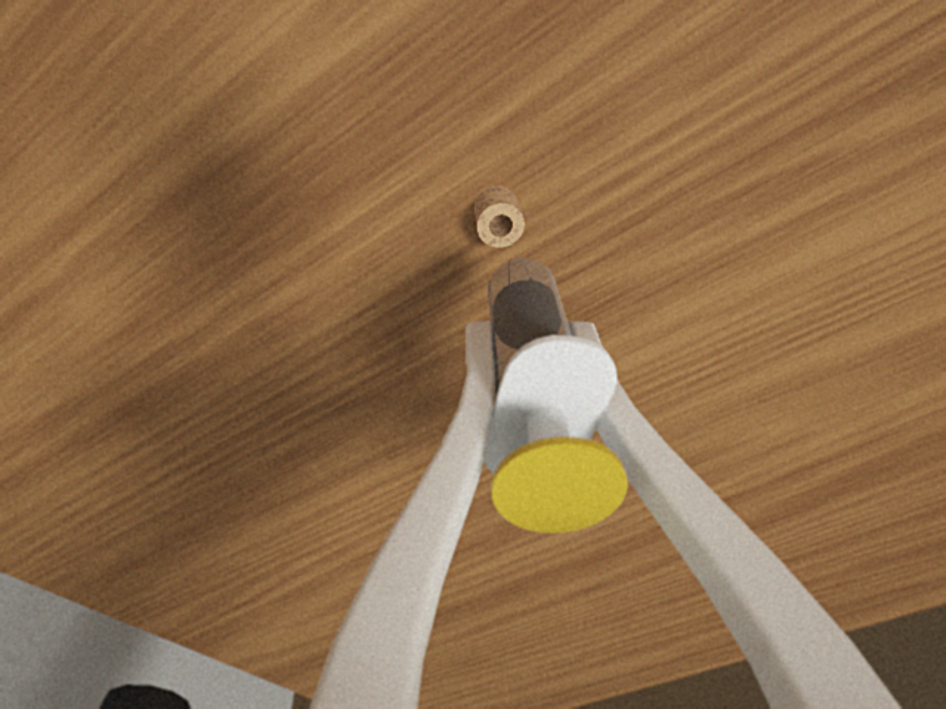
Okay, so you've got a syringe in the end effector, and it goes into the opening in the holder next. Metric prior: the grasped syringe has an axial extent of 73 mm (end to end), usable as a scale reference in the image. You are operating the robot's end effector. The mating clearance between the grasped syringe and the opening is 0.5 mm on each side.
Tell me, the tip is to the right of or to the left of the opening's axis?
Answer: right

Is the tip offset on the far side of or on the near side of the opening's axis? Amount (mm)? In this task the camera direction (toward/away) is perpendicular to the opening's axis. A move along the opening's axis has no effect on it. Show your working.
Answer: Tip at (516,265), opening at (500,225)
Gap along the axis ≈ 19.5 mm
Pushed straight in, it lands at (508,232)
Its miss has a component of 8.0 px to the far side
Scale that way ≈ 3.19 px/mm
Offset = 8.0 / 3.19 = 2.5 mm
So: 2.5 mm to the far side

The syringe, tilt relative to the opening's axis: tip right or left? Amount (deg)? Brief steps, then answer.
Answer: Tip at (516,265)
50 mm back along its center line: (540,388)
If it were straight, that would be at (552,397)
The difference has a component of 10.1 px left
At about 5.53 px/mm, that's 10.1 / 5.53 = 1.8 mm
Its tail end leans asin(1.8 / 50) = 2° that way, so its tip points right
So: 2° right
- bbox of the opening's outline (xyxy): [488, 214, 512, 237]
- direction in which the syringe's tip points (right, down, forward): [0.00, -0.58, 0.82]
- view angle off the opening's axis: 26°
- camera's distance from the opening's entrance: 15.4 cm
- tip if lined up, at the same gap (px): (509,258)
